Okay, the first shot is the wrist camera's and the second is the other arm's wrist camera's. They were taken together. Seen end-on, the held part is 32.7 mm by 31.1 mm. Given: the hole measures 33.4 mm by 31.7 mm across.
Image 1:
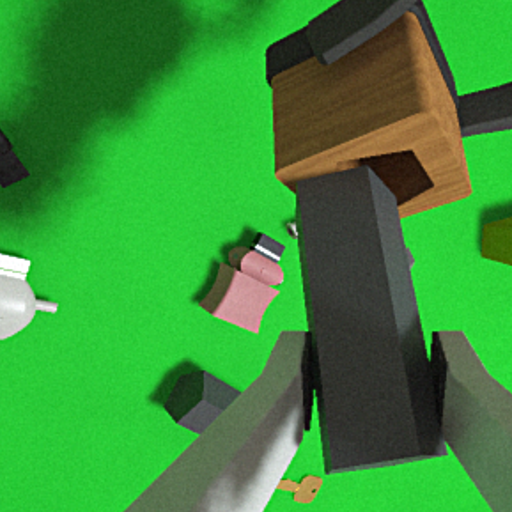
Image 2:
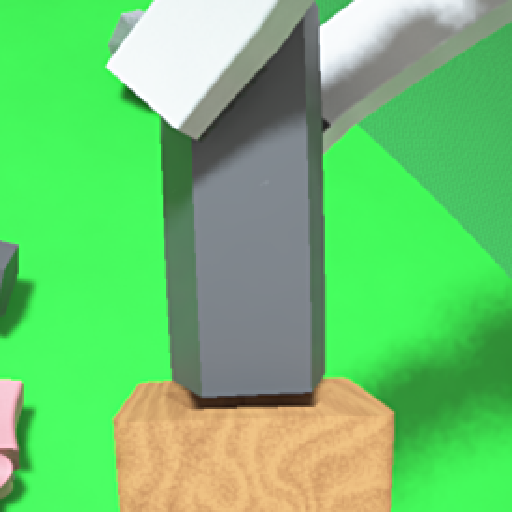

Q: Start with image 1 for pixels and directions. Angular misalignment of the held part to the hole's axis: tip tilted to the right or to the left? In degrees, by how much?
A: 3.2° left
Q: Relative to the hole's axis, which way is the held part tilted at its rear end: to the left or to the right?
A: right
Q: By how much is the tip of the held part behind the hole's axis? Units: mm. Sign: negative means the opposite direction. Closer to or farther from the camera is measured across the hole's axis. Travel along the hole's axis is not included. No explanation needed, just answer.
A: 3.7
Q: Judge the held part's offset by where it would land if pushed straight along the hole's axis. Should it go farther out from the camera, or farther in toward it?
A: Farther in toward the camera, 3.7 mm.
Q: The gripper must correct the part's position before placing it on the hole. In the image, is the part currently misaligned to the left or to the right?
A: To the left
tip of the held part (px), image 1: (341, 199)
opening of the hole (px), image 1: (379, 184)
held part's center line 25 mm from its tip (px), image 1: (352, 272)
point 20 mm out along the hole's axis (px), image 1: (386, 244)
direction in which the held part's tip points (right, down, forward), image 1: [-0.14, -0.93, 0.35]
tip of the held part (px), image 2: (251, 380)
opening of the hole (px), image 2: (248, 395)
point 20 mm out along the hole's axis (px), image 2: (247, 286)
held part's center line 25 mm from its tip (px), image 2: (247, 256)
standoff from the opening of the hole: 1.1 mm
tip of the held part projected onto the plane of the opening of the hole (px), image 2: (251, 385)
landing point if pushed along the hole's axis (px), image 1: (340, 196)
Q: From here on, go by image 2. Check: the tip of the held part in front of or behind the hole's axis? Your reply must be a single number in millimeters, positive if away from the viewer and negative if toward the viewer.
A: 12.4
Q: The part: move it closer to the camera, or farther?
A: Closer
